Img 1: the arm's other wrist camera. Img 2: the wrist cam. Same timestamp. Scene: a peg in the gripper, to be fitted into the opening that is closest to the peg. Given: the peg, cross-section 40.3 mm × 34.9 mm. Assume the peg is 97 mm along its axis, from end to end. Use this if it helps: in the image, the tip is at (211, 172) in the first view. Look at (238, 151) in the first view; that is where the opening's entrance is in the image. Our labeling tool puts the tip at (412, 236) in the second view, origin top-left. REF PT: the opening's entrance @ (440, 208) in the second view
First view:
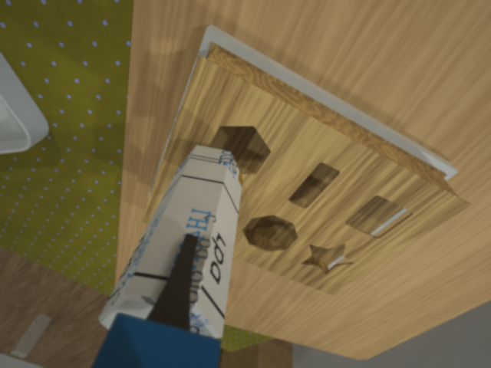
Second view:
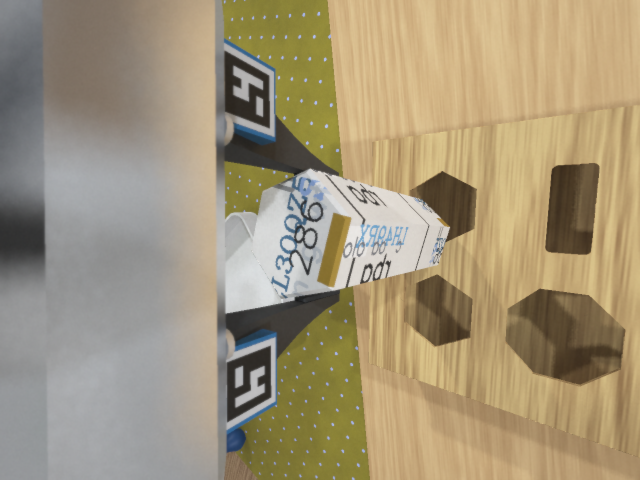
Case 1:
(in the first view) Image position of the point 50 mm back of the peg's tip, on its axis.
(192, 229)
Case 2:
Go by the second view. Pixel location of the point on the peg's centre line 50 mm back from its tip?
(368, 236)
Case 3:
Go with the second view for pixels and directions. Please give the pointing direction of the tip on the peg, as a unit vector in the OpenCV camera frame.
[0.60, -0.01, 0.80]
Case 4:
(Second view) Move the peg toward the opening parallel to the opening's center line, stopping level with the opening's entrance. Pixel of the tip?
(420, 234)
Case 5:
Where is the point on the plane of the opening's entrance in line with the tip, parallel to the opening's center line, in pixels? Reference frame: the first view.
(214, 161)
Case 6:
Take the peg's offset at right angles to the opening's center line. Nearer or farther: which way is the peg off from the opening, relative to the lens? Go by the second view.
Farther
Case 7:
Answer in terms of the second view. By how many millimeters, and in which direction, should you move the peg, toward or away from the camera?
13 mm toward the camera
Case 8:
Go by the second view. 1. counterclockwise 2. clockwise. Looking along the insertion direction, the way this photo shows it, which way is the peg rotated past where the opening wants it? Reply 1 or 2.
2
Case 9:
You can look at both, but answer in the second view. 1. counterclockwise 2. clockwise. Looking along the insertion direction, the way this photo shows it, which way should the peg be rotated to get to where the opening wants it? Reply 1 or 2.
1
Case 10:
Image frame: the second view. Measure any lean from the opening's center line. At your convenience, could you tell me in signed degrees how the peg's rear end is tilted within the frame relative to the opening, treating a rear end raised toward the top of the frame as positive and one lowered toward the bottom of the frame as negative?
+5°
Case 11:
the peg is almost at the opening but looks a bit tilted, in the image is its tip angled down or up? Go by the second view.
its tip is angled down.
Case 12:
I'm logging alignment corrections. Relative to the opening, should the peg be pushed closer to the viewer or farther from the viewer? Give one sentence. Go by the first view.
It should be pushed closer to the viewer.
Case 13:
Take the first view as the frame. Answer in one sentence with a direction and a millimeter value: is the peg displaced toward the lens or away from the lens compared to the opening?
It is displaced 13 mm away from the lens.
